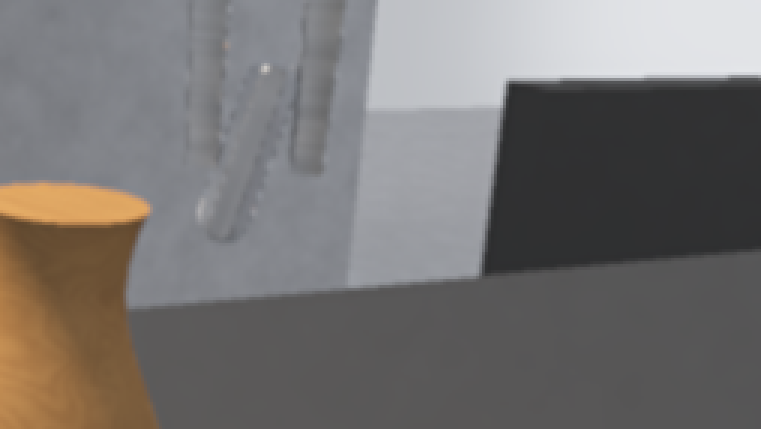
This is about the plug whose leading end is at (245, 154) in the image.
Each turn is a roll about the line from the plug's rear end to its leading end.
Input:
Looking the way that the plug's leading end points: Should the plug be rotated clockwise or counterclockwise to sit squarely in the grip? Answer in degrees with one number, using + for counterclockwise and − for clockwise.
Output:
-14.7
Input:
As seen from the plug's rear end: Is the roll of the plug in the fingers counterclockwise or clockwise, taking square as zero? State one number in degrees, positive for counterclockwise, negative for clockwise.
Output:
14.7
